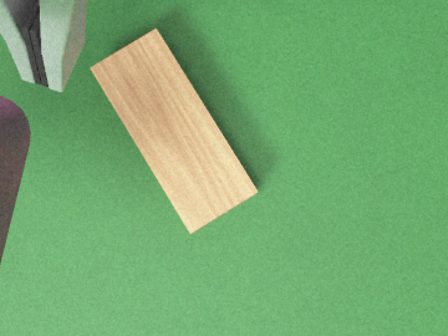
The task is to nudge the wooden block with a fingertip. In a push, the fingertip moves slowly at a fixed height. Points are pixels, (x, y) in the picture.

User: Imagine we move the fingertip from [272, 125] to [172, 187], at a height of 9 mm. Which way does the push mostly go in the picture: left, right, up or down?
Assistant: left

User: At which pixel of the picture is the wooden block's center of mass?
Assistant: [174, 131]

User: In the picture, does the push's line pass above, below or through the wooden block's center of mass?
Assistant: Below it

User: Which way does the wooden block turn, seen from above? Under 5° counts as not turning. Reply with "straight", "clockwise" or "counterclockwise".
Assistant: clockwise
